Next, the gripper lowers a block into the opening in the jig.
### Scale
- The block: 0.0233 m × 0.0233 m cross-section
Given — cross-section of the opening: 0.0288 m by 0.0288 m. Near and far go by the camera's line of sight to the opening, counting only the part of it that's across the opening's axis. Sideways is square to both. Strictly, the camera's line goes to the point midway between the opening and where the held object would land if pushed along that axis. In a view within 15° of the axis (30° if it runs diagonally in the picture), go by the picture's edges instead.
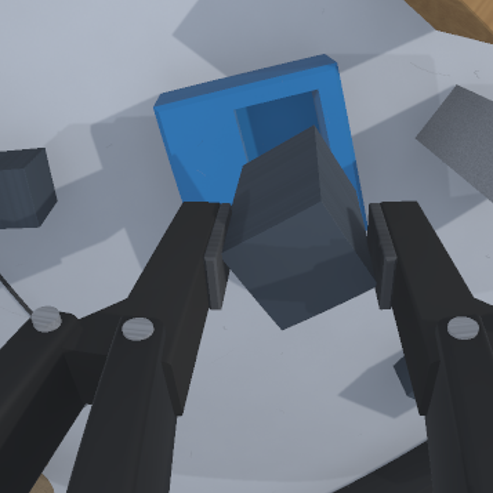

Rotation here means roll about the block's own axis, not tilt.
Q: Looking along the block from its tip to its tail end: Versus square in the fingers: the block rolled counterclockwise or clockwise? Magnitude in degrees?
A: 31.2° clockwise
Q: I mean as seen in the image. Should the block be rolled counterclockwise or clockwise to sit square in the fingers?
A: clockwise
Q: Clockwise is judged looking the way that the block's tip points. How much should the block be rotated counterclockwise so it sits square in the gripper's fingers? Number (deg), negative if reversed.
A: -31.2
